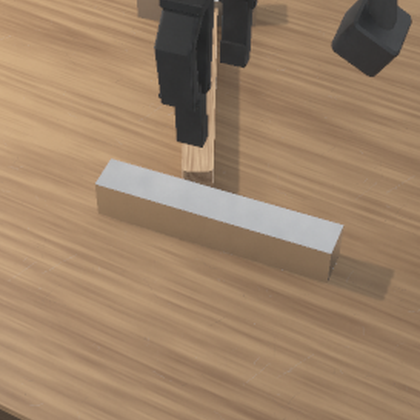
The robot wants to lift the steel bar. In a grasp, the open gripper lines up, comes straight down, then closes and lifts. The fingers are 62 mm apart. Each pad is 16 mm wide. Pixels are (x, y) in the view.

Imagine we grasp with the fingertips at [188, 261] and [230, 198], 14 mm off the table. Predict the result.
It's held firmly, and lifts cleanly.
